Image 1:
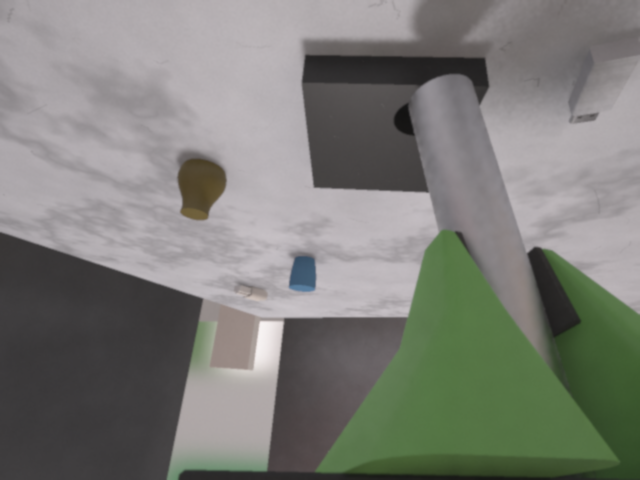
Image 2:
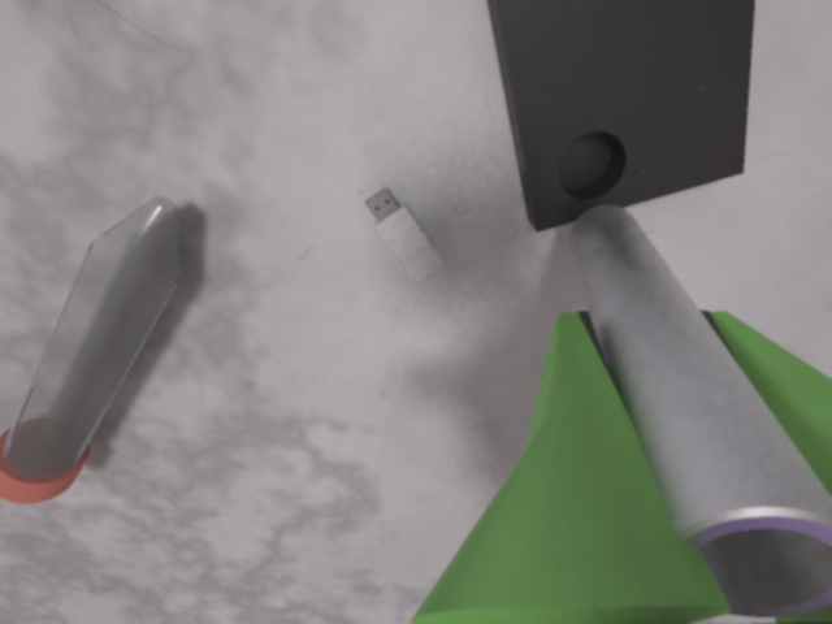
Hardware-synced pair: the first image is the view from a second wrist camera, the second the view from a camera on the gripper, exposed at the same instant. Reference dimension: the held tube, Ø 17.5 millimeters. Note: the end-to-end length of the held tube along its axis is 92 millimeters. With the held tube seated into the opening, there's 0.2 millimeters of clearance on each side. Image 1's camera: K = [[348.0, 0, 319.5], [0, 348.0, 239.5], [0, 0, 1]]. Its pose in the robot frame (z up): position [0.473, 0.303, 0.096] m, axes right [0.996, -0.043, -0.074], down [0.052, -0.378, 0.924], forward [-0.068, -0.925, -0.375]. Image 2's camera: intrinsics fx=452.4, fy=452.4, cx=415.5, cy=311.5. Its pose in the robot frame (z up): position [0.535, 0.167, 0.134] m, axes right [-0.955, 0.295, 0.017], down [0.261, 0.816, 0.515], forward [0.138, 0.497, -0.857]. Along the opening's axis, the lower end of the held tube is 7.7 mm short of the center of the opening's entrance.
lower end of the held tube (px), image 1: x=439, y=98
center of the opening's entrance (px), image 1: x=420, y=118
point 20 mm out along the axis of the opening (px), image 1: x=422, y=168
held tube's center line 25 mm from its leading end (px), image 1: x=461, y=176
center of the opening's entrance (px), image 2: x=592, y=166
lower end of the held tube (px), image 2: x=603, y=236
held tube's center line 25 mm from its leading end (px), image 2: x=621, y=276
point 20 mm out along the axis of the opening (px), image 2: x=622, y=187
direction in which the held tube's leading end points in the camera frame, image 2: [0.18, -0.50, 0.85]
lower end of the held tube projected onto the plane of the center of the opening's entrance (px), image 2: x=593, y=226
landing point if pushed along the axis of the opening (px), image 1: x=438, y=77
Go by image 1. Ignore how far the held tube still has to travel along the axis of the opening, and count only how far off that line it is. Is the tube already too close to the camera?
Yes
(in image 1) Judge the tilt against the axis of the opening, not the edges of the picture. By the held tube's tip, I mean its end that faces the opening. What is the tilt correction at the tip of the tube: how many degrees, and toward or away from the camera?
7° away from the camera
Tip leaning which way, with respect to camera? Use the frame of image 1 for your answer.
Toward the camera.
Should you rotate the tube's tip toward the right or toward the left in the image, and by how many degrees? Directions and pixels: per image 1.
Toward the right, 9°
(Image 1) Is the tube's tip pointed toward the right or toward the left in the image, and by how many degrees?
Toward the left, 9°
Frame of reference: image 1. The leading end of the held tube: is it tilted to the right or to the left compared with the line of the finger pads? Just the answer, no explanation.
left
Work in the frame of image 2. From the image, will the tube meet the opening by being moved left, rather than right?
Yes
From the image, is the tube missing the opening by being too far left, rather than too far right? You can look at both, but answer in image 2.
No
